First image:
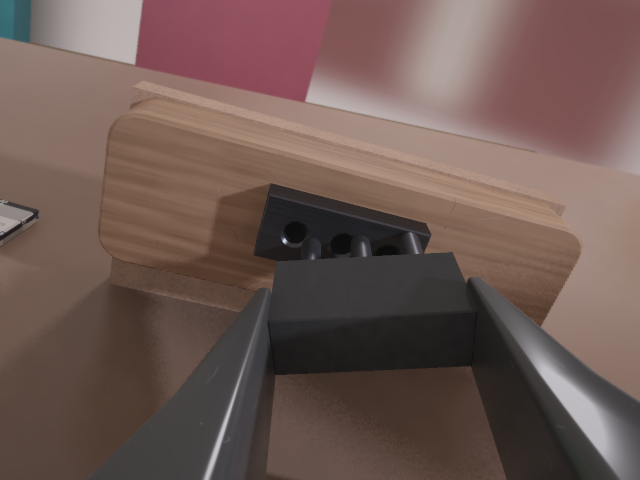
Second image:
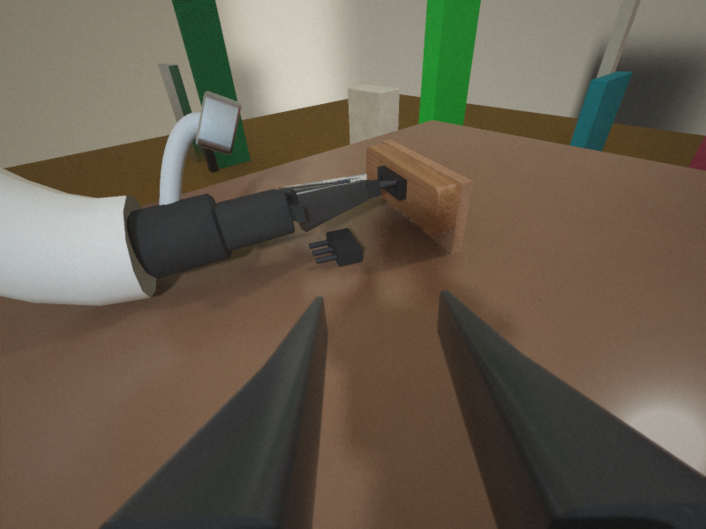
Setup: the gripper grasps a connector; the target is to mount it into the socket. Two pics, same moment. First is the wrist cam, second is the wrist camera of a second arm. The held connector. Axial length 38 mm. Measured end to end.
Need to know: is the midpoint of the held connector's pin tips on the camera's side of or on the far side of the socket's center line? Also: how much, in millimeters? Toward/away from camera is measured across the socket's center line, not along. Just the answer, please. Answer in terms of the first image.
0.2 mm to the camera's side
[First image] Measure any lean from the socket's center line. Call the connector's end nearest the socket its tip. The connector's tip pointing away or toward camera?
toward
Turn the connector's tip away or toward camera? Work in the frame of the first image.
away
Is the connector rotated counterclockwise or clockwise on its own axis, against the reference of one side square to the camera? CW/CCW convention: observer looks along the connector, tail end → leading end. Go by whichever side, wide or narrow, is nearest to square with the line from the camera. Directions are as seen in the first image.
clockwise
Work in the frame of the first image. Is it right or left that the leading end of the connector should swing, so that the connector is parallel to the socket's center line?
left
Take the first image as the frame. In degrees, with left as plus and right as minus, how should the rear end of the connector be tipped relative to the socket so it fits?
-1.6°
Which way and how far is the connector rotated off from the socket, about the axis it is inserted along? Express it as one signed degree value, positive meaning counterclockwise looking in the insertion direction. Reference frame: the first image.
+19.5°
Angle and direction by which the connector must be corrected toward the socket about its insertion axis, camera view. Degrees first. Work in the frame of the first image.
19.5° clockwise
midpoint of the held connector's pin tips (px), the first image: (360, 243)
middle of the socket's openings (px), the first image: (341, 245)
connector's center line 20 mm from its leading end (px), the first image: (365, 289)
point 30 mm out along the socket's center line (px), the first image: (349, 315)
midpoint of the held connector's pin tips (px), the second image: (389, 182)
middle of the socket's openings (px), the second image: (387, 183)
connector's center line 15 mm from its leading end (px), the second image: (373, 186)
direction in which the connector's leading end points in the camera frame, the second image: [0.92, -0.30, 0.26]
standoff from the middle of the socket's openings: 0.6 mm
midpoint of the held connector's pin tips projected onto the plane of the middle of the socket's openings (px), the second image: (389, 182)
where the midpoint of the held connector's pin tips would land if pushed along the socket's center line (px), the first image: (359, 242)
